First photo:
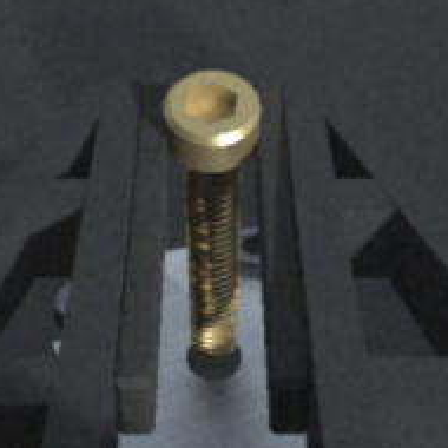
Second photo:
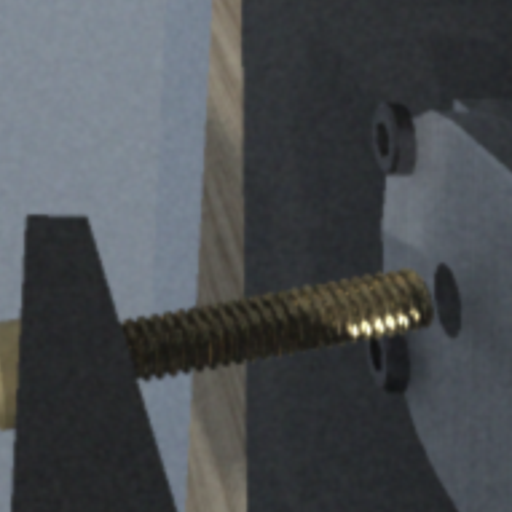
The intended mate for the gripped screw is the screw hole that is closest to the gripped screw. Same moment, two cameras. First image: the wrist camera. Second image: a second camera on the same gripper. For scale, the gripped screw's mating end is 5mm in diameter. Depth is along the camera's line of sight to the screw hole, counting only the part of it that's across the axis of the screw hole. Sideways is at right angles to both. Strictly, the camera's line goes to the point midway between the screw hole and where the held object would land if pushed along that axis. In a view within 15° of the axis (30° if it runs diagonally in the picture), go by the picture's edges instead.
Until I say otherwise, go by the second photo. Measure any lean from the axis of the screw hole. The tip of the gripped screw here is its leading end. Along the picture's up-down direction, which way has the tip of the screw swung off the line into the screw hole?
Upward
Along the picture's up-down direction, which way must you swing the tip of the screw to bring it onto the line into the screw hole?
Downward
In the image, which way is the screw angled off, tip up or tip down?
Tip up
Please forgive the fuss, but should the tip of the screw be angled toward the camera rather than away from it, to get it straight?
Yes
